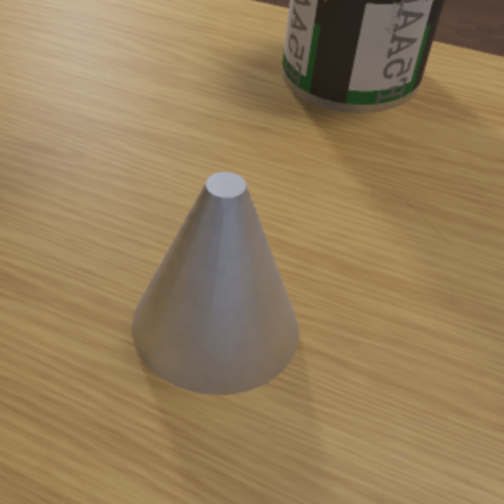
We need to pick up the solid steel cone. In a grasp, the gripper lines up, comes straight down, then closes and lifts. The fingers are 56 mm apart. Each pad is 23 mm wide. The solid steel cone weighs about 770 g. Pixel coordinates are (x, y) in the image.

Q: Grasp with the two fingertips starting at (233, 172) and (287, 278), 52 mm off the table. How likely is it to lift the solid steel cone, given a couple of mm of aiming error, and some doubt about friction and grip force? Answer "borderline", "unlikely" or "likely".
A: borderline
